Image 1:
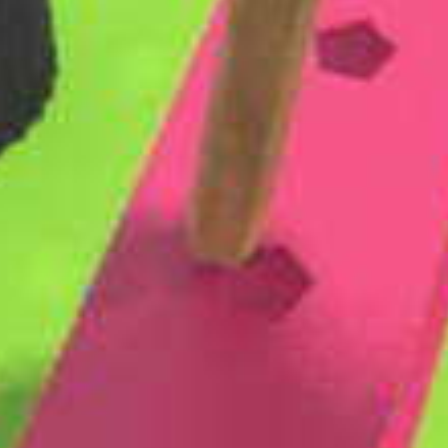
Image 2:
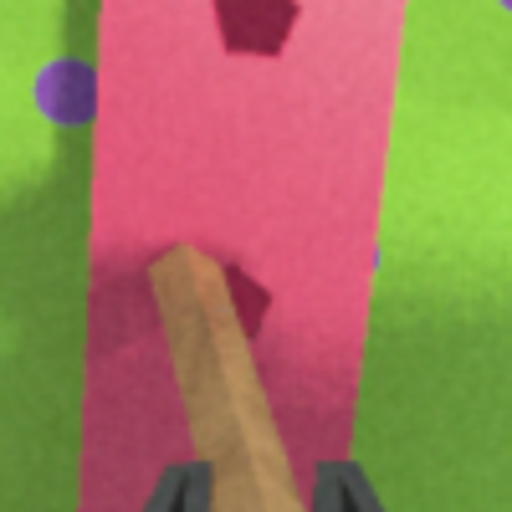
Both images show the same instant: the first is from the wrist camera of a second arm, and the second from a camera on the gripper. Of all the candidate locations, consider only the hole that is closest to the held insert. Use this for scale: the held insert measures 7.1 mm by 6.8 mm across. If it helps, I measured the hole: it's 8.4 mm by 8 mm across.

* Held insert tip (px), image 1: [221, 237]
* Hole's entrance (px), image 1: [265, 280]
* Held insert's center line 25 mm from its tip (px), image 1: [260, 60]
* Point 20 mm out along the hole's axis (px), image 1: [265, 135]
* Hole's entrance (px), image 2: [230, 305]
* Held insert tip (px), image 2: [183, 276]
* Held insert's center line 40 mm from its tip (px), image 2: [236, 450]
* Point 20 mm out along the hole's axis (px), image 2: [227, 385]
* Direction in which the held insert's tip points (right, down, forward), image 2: [-0.14, -0.48, 0.87]
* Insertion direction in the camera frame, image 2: [0.00, -0.47, 0.88]
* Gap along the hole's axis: 1 mm
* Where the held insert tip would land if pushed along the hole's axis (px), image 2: [184, 273]
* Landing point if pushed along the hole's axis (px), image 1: [222, 241]
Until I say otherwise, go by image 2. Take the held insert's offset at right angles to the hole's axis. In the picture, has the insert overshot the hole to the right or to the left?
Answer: It has overshot to the left.
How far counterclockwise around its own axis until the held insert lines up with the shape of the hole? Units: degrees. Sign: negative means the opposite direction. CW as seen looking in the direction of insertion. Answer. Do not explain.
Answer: -5
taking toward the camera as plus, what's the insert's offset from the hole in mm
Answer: +3 mm
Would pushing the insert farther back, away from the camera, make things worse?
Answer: No
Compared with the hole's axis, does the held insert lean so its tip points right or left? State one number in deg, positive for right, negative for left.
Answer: -8
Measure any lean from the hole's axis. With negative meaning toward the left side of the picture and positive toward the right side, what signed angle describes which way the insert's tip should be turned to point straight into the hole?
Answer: +8°
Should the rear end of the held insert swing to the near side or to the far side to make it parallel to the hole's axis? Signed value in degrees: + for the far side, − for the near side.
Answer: 0
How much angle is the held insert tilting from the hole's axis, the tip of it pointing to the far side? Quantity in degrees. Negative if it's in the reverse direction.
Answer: 0
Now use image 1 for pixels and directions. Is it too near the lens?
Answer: No
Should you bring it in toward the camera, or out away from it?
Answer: In toward the camera
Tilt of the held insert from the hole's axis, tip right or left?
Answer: Left
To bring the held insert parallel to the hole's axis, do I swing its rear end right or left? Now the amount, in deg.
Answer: Left, 8°
